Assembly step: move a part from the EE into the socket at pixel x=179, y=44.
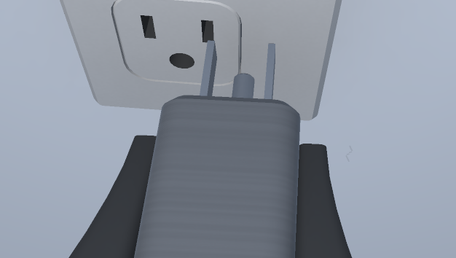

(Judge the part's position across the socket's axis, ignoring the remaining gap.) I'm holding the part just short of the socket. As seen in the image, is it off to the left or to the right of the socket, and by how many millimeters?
To the right, 14.4 mm
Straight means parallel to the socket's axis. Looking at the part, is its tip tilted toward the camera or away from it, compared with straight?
toward
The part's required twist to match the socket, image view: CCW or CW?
CW
